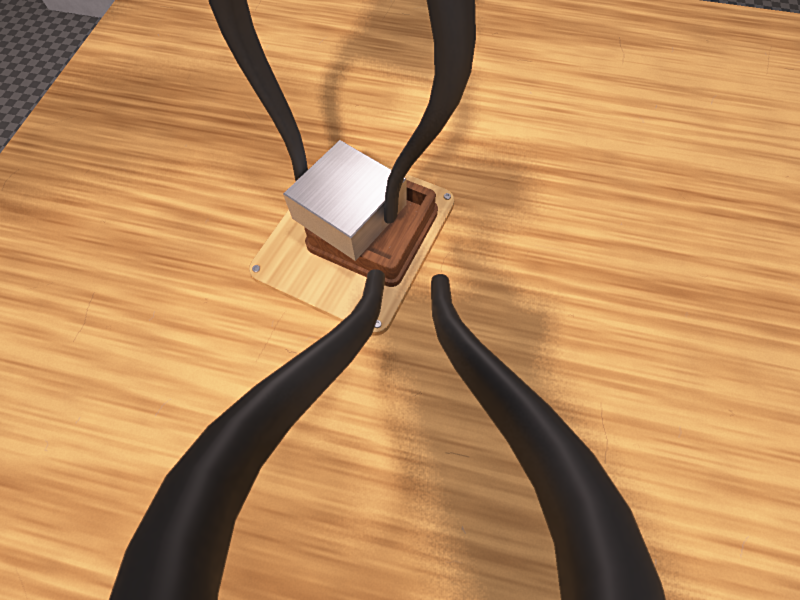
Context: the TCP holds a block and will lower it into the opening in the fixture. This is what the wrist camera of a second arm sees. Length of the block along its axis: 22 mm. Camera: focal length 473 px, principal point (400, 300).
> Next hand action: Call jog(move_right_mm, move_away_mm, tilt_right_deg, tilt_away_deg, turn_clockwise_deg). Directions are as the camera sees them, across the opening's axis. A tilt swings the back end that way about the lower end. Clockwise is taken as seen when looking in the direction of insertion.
jog(11.6, 5.6, 0, -1, -11)

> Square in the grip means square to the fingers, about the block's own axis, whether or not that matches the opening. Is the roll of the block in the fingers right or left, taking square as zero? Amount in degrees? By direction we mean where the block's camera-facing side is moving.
left, 11°
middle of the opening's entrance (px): (371, 210)
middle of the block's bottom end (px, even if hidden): (349, 212)
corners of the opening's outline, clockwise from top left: (354, 166), (426, 195), (389, 259), (313, 227)
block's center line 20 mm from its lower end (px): (345, 188)
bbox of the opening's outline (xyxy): [313, 166, 426, 259]
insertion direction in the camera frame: [0.01, 0.42, 0.91]
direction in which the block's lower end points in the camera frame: [0.01, 0.43, 0.90]
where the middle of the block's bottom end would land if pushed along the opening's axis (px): (351, 221)
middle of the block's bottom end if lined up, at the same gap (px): (370, 201)
